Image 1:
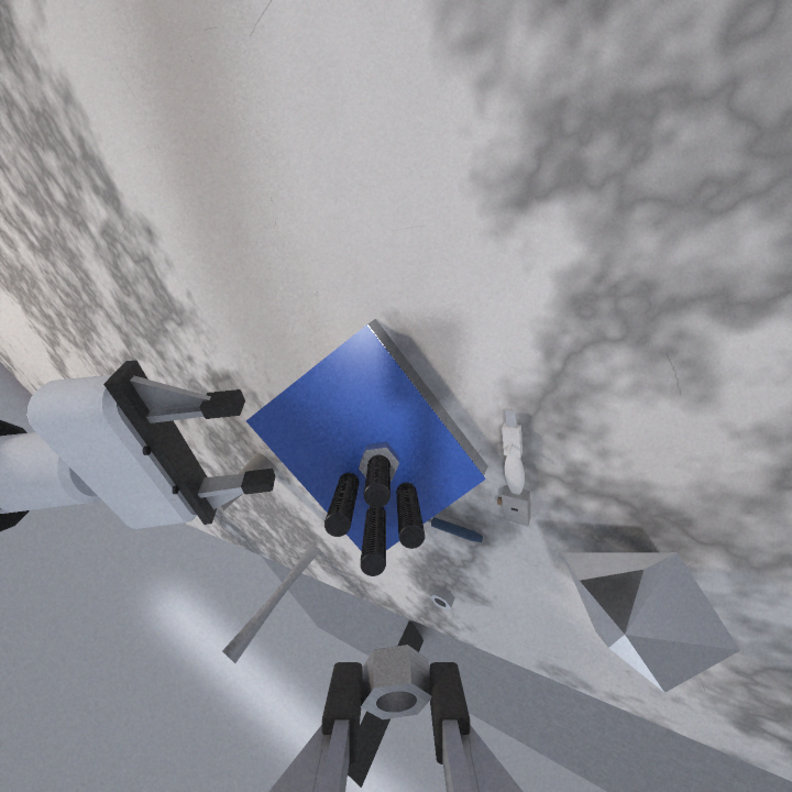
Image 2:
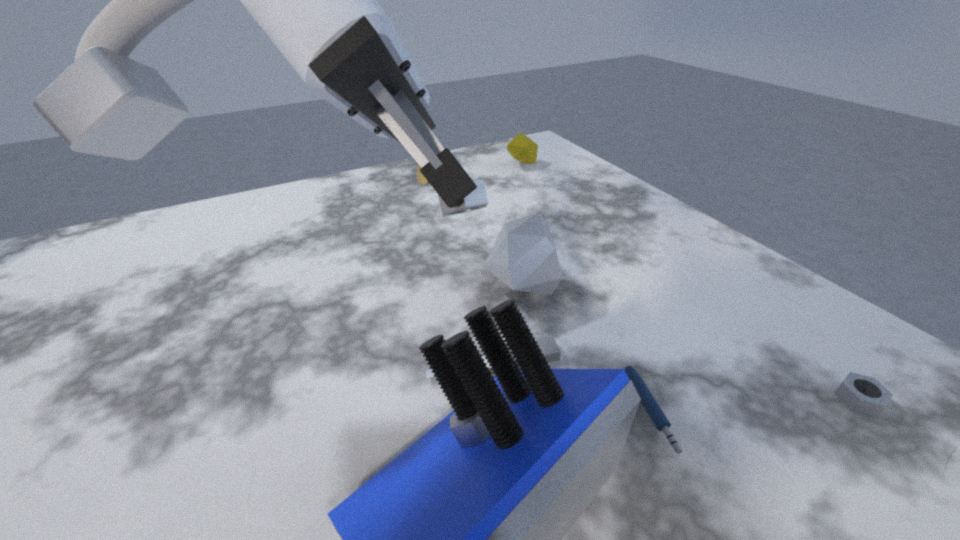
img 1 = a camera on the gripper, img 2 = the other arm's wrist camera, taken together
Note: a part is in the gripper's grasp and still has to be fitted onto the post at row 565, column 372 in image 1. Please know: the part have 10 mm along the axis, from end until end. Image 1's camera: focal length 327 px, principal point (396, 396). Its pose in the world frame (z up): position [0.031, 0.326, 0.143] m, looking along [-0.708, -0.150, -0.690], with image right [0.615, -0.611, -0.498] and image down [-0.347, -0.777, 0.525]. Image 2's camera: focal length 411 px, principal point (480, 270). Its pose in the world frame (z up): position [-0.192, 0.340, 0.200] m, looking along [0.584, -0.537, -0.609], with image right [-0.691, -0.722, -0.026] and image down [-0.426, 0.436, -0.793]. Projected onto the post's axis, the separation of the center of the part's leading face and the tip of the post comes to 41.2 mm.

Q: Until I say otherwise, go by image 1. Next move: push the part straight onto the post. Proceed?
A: No. Tilt the part's tail end 3° left and 15° to the near side, pivoting on its leading end. Move the part 9.0 mm left and 4.5 mm to the near side. Then slide it straight on.
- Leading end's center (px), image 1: (394, 662)
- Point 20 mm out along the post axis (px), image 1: (370, 600)
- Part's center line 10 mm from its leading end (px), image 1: (396, 701)
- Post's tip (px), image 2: (501, 305)
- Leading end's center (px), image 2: (465, 210)
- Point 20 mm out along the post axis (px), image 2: (478, 262)
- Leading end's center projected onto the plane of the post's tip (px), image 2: (510, 296)
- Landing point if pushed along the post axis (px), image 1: (392, 574)
